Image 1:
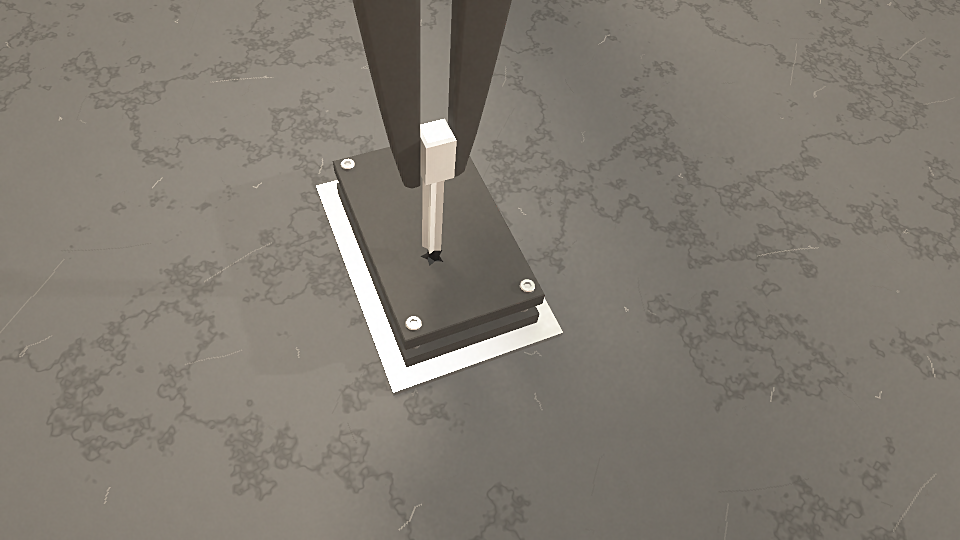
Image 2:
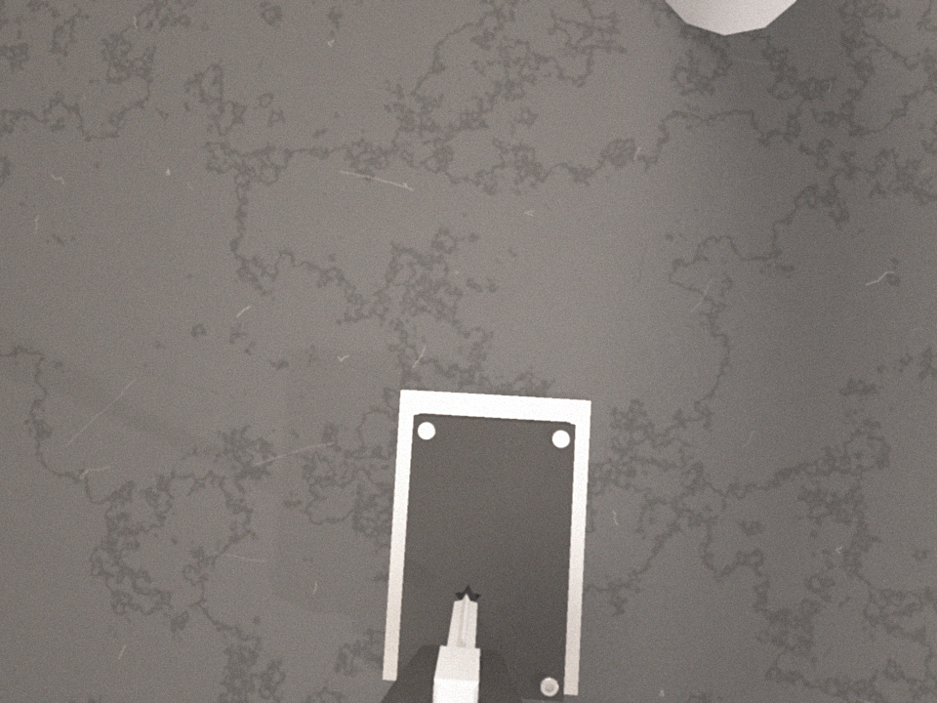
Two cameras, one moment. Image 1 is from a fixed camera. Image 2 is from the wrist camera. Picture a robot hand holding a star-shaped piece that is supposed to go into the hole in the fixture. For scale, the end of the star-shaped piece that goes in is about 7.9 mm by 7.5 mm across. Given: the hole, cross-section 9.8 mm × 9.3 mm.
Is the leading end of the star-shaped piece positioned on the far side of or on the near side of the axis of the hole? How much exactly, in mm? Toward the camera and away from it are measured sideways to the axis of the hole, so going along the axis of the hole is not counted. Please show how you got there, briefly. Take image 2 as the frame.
Image 2: tip at (465, 605), hole at (467, 598)
Image 1: tip at (432, 246), hole at (432, 256)
Let g be the gap along the axis, d the offset away from image 2's camera, and s the offset to the right in image 2
s ≈ -0.3 mm
In image 2 it looks 2.3 mm out along the axis: 0.33 g + 0.95 d = 2.3
In image 1 it looks 3.8 mm out along the axis: 0.57 g - 0.79 d + 0.25 s = 3.8
Solving: g = 6.9 mm, d = 0.0 mm
Final answer: 0.0 mm
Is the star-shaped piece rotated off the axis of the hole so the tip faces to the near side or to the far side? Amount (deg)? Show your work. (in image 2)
If it were straight, the star-shaped piece would be seen about 20° from end-on
It's seen about 20° from end-on
Its tail end leans 20 - 20 = 0°
Final answer: 0°
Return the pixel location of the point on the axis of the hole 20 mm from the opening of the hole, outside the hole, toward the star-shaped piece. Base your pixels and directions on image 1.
(433, 226)
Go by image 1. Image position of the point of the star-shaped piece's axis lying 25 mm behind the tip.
(433, 207)
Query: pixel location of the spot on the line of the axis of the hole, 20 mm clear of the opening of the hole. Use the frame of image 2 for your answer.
(464, 620)
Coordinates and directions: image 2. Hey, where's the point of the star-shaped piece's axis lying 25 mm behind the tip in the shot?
(462, 635)
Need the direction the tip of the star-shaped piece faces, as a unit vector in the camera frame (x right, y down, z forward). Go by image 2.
[0.04, 0.07, 1.00]
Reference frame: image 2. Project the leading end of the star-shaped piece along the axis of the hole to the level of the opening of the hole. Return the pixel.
(466, 598)
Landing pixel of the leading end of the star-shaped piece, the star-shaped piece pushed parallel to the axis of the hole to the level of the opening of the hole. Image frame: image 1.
(432, 256)
